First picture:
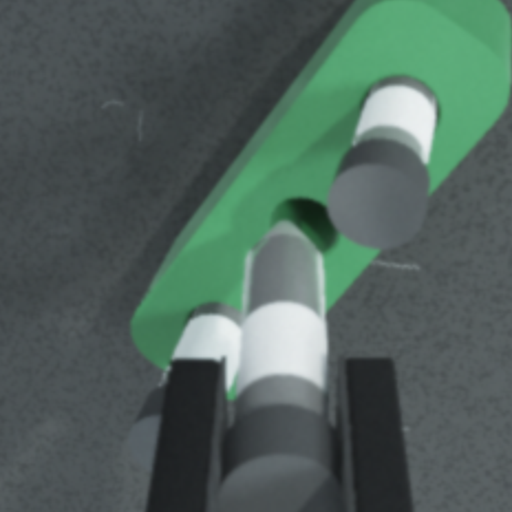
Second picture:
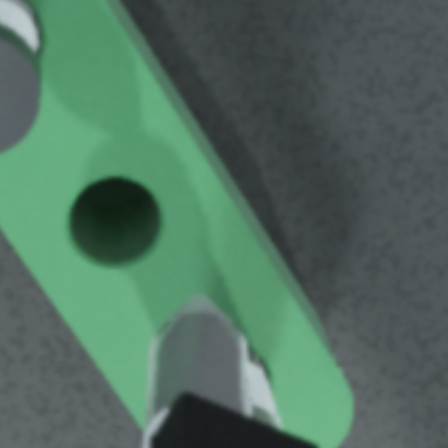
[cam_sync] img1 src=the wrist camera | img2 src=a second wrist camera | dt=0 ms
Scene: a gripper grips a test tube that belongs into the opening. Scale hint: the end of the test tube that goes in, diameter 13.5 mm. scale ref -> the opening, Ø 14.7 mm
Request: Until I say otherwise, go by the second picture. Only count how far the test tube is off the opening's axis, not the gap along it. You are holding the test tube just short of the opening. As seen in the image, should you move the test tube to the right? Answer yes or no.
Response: No

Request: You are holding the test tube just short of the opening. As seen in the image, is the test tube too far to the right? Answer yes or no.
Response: Yes

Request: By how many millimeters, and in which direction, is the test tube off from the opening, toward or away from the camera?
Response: 7.7 mm away from the camera

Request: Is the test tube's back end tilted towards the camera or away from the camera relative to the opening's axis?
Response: away

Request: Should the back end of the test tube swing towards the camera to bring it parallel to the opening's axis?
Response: yes

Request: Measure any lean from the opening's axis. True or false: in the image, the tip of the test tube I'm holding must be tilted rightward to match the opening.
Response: False
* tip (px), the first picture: [284, 227]
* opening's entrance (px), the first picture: [303, 228]
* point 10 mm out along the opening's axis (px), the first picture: [293, 256]
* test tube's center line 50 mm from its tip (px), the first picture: [281, 424]
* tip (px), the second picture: [198, 303]
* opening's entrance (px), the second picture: [115, 221]
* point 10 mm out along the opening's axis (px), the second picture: [117, 244]
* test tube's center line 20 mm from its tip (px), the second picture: [198, 388]
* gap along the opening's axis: 19.7 mm
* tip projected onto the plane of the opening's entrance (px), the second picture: [187, 254]
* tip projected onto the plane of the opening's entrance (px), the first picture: [305, 175]
